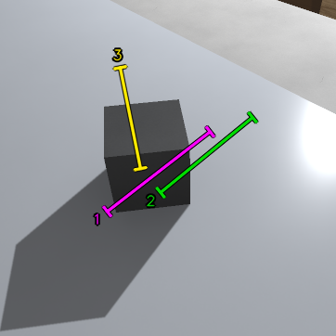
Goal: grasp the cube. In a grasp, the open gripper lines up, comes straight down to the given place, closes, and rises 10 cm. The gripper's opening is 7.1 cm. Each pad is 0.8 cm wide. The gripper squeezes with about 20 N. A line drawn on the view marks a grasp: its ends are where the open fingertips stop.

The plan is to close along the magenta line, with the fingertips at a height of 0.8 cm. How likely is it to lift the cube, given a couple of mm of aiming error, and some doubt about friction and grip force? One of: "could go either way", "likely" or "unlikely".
likely
